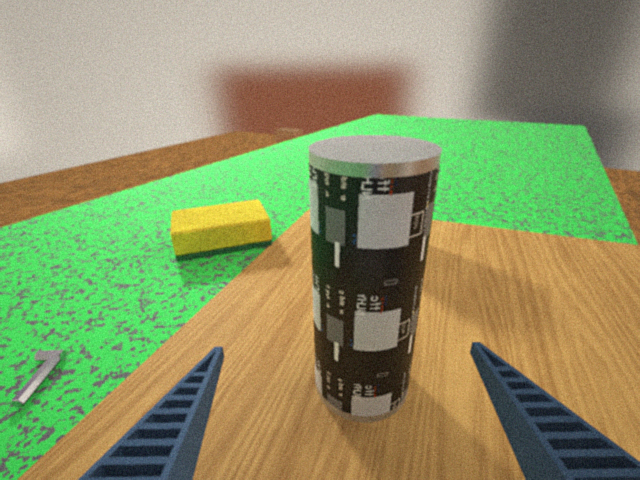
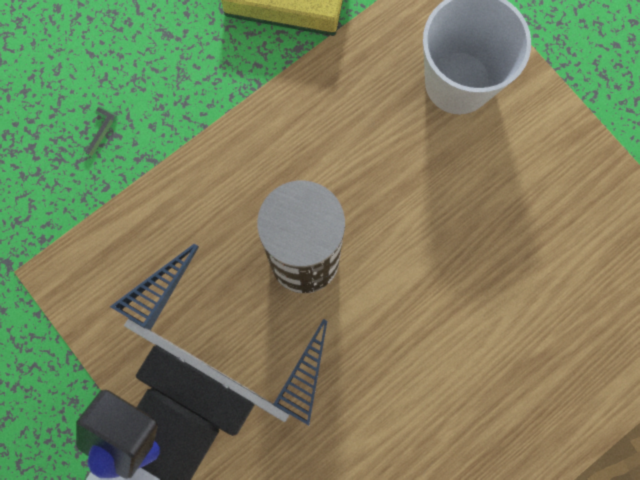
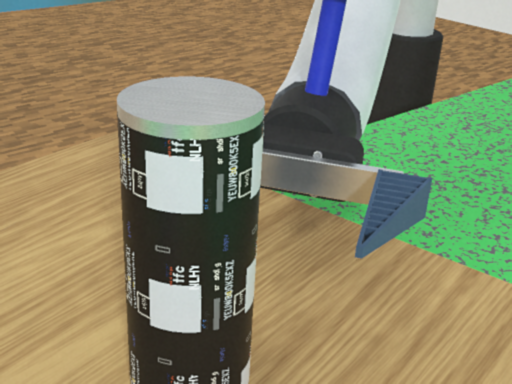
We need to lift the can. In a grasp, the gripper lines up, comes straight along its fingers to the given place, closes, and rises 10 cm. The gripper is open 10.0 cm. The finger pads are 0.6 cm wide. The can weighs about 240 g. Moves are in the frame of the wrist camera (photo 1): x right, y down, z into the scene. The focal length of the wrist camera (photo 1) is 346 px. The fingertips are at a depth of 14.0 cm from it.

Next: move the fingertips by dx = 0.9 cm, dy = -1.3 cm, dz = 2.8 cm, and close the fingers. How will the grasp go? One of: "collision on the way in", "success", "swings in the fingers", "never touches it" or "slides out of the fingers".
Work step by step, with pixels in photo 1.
Open fingertips: (257, 306) and (463, 302)
Their height above the table: 6.0 cm
Way in: clear.
The fingers overlap it by 2.0 cm from their tips.
Width at the pads: 5.0 cm
Once gripped, the pads press on it about 20° from head-on.
Weight: about 240 g
Center of mass: (366, 284)
The pads can hold that.
Answer: success
